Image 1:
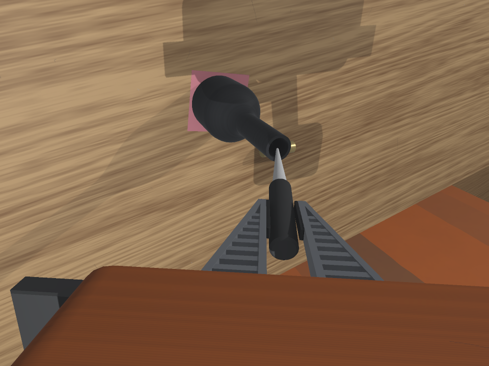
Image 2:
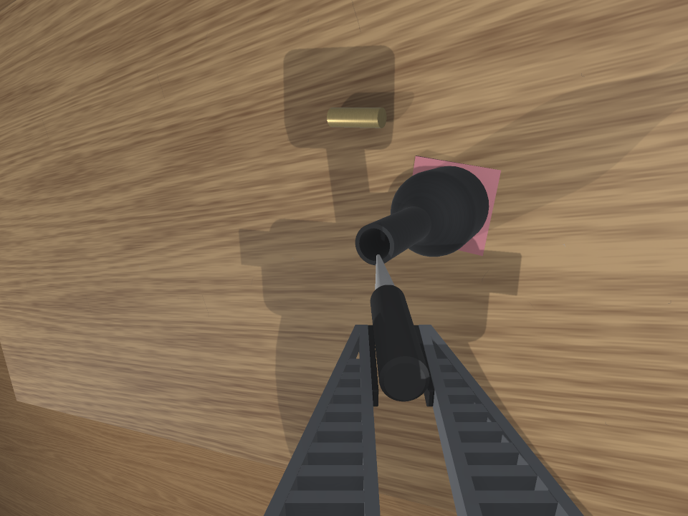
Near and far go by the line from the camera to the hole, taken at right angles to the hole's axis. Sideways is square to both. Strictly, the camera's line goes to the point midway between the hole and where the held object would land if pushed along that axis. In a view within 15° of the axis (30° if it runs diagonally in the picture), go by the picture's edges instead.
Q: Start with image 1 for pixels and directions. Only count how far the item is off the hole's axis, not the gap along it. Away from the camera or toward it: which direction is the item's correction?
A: Away from the camera.

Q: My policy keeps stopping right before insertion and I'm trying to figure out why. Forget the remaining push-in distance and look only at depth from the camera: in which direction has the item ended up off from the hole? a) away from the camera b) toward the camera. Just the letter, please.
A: b

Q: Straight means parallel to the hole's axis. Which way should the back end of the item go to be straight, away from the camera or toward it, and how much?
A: Away from the camera, 22 degrees.

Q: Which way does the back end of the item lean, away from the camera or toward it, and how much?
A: Toward the camera, 22 degrees.

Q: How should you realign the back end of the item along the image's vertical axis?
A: Tilt it up

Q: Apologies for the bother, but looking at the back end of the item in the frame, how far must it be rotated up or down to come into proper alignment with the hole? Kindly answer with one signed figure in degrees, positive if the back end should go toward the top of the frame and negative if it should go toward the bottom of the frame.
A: +16°

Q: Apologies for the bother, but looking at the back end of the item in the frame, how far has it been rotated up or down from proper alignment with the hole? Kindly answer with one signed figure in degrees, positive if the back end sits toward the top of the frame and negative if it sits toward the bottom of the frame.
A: -16°
